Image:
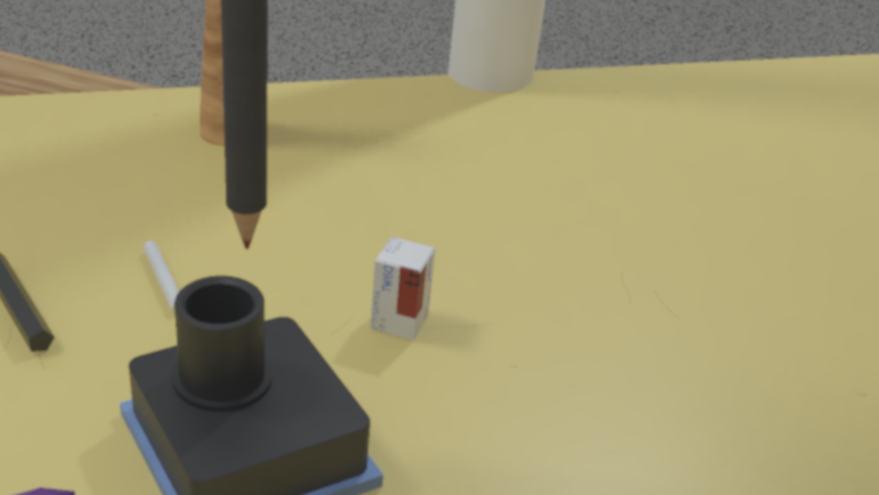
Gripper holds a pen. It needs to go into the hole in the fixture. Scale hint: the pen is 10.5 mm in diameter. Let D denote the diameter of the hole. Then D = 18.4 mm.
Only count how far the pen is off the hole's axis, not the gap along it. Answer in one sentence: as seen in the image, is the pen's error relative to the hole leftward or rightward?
Its error is rightward.
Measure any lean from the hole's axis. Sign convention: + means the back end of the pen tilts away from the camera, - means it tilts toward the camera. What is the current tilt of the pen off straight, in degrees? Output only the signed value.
-2.2
